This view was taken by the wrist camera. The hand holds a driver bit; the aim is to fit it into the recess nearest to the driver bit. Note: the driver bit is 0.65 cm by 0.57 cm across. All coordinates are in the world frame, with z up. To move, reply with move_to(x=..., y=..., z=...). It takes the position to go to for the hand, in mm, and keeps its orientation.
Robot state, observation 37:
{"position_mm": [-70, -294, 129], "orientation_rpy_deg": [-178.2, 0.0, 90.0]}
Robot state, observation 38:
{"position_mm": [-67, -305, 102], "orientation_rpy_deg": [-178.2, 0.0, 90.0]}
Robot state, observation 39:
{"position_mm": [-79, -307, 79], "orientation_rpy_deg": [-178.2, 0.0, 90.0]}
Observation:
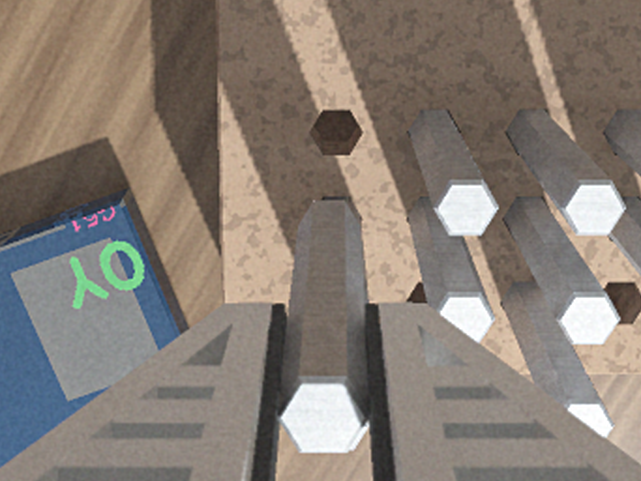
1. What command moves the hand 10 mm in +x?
move_to(x=-69, y=-307, z=79)

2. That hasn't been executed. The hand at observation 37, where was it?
[-70, -294, 129]
